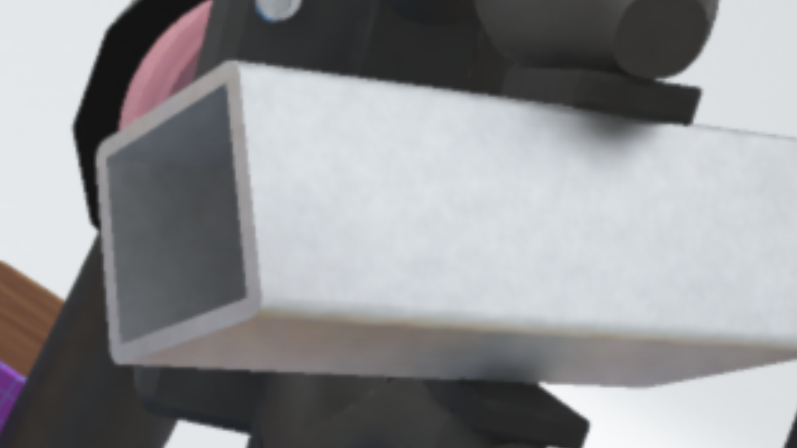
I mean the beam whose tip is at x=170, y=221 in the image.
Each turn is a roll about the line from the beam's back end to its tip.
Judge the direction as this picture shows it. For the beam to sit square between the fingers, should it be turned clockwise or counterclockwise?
Clockwise
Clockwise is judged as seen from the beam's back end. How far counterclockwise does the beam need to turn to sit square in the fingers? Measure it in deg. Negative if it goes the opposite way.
29
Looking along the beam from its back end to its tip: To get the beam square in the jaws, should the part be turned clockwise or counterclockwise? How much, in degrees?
29° counterclockwise
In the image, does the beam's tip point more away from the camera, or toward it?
Toward
